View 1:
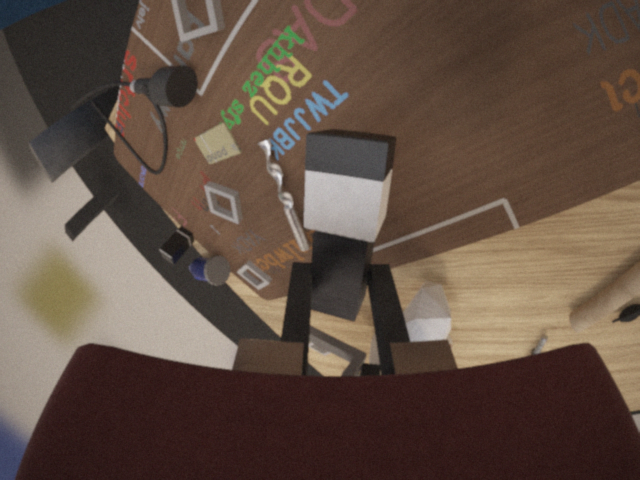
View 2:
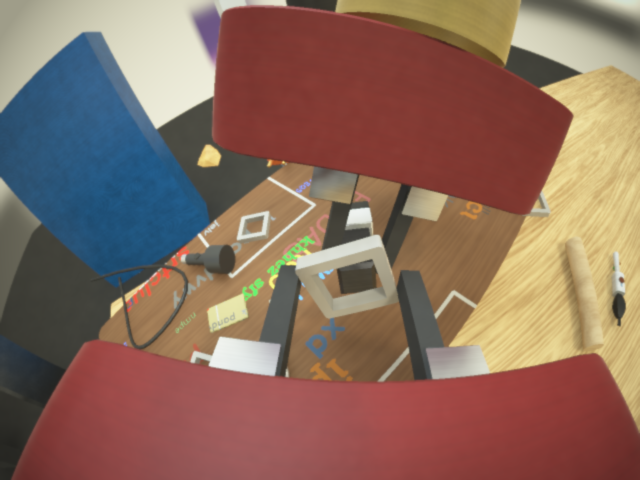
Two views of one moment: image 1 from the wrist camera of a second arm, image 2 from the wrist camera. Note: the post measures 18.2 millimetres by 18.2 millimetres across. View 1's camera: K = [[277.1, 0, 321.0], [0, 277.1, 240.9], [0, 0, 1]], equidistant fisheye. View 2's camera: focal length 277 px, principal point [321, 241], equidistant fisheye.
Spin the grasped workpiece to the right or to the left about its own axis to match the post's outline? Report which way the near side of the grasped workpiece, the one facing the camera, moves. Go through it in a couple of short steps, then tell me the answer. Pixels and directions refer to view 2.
Across its leading end, its midline runs from [312, 284] to [389, 264]
Matched to the post, that would run from [310, 279] to [390, 270]
So it's rolled about 12° to the left
=> Right

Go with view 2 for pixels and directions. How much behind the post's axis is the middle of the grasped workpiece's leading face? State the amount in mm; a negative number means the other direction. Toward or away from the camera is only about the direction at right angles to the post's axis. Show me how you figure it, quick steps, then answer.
View 2: leading end at [350, 275], post at [357, 281]
View 1: leading end at [316, 363], post at [338, 305]
Let g be the gap along the axis, d the offset away from view 2's camera, and s the offset to the right in view 2
s ≈ -2.9 mm
In view 2 it looks -2.6 mm out along the axis: 0.64 g + 0.77 d + 0.01 s = -2.6
In view 1 it looks 24.9 mm out along the axis: 0.76 g - 0.64 d + 0.11 s = 24.9
Solving: g = 17.9 mm, d = -18.2 mm
=> -18.2

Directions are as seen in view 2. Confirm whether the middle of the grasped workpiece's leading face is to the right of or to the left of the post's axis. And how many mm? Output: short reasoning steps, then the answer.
Leading end at [350, 275], post at [357, 281]
Gap along the axis ≈ 17.9 mm
Pushed straight on, it lands at [349, 249]
Its miss has a component of 6.4 px to the left
Scale that way ≈ 2.2 px/mm
Offset = 6.4 / 2.2 = 2.9 mm
=> Left, 2.9 mm

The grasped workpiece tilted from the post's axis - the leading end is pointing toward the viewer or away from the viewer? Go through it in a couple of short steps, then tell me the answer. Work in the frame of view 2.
If it were straight, the grasped workpiece would be seen about 38° from end-on
It's seen about 46° from end-on
Its rear end leans 46 - 38 = 8° away from the viewer, so its leading end points toward the viewer
=> Toward

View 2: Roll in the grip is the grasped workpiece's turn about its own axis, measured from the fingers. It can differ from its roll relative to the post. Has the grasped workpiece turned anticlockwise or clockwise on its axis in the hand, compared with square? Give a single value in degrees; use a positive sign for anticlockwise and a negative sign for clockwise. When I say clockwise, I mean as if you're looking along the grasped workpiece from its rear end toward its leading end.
23
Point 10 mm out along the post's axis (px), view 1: [336, 322]
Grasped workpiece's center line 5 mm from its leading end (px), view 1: [316, 369]
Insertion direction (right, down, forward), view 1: [0.05, -0.89, -0.46]
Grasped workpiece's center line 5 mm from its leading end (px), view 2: [350, 284]
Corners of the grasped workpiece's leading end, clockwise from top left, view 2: [295, 257], [379, 233], [397, 289], [327, 307]
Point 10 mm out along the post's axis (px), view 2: [358, 295]
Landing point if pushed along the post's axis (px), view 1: [318, 333]

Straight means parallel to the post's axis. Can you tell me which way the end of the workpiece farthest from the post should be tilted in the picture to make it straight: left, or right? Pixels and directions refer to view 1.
Left
